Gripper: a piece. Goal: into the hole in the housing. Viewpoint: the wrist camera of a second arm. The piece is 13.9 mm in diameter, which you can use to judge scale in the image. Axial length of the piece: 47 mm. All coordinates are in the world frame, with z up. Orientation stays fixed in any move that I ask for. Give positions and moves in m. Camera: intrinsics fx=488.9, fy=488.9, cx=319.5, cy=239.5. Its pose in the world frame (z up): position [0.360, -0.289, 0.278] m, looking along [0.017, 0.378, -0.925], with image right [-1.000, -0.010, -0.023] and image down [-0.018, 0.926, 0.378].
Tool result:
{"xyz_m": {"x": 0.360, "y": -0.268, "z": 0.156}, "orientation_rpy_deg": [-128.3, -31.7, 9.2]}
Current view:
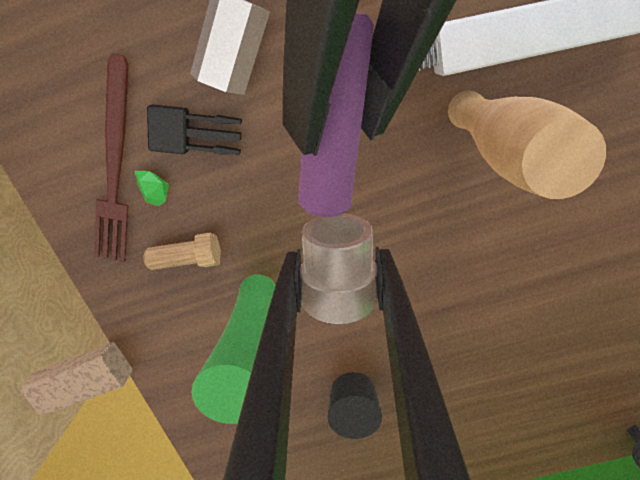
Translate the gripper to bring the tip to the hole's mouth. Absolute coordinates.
{"x": 0.356, "y": -0.262, "z": 0.155}
